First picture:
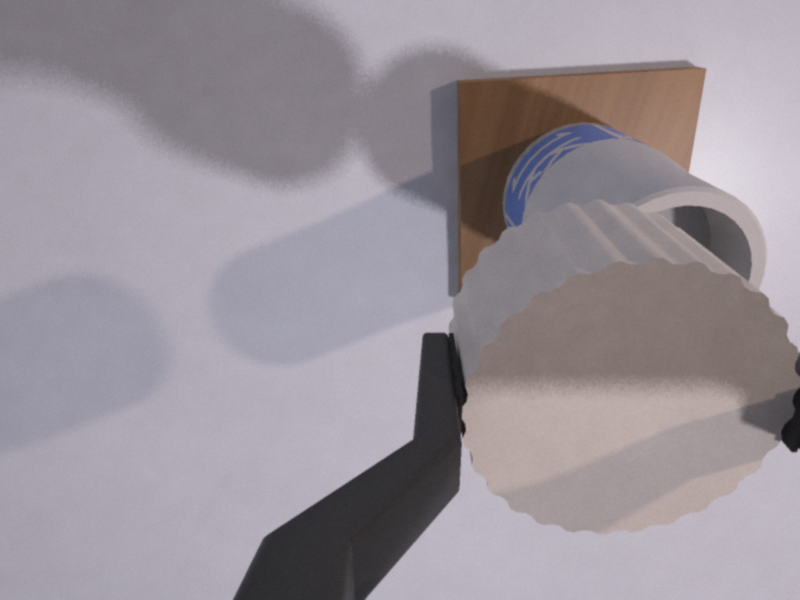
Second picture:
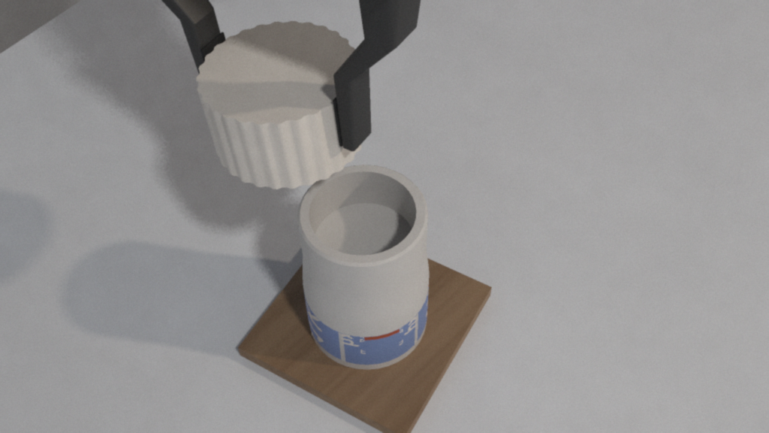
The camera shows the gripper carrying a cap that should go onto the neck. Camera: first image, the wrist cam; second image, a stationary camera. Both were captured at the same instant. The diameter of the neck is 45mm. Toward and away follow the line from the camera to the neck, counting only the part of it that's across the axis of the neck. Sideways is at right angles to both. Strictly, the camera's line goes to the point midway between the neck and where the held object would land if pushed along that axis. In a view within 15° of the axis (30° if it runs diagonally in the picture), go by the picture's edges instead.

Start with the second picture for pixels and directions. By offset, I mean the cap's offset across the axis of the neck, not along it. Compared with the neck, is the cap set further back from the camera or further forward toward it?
Further back
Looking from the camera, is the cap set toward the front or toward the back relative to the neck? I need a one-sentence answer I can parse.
It is set toward the back.
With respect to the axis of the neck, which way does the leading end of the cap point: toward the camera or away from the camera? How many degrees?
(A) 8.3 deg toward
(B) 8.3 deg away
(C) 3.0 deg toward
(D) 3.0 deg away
C
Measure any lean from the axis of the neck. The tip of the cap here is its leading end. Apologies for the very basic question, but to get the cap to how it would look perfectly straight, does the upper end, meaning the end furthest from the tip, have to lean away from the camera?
No
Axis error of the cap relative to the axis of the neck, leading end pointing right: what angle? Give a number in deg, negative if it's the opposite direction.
+2.8
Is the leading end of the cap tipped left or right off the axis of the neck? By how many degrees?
right, 2.8 deg
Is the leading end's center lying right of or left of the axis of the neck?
left
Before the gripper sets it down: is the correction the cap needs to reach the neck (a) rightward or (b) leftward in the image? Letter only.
a
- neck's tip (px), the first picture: [671, 283]
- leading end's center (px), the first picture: [579, 327]
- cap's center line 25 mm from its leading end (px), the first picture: [621, 403]
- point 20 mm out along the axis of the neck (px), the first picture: [719, 325]
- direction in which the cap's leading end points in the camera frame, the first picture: [0.00, -0.44, 0.90]
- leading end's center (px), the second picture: [290, 134]
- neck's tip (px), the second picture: [362, 211]
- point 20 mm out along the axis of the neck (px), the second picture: [360, 172]
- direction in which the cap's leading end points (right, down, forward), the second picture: [0.06, 0.66, 0.75]
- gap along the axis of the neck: 21 mm
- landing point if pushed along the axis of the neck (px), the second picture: [296, 175]
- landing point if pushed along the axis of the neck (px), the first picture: [548, 281]
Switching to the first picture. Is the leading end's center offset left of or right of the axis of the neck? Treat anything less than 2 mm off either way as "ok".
left
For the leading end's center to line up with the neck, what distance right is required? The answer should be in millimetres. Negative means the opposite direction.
+20
